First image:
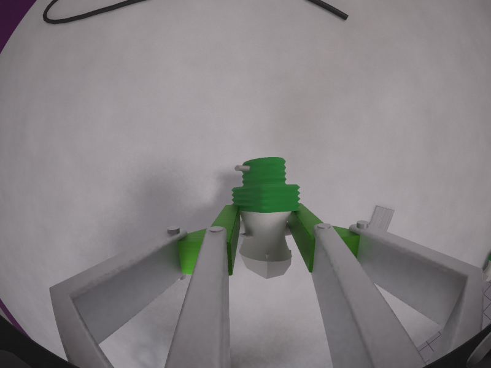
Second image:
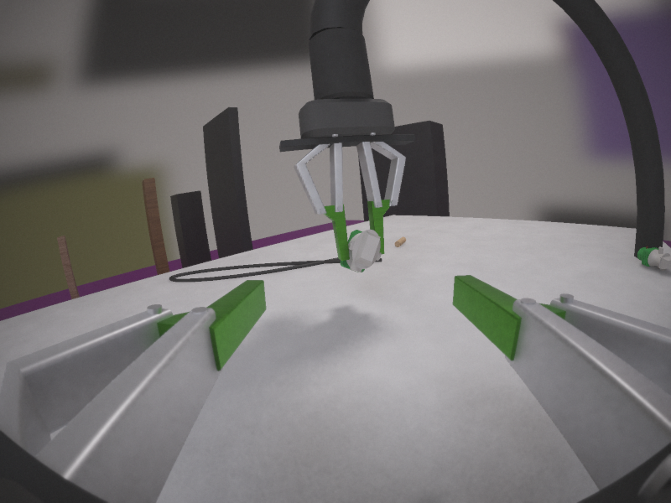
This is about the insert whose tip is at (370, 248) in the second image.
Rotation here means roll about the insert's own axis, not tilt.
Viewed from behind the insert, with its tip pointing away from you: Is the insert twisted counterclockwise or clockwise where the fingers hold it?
Counterclockwise

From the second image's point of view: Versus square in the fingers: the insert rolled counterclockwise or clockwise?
Clockwise
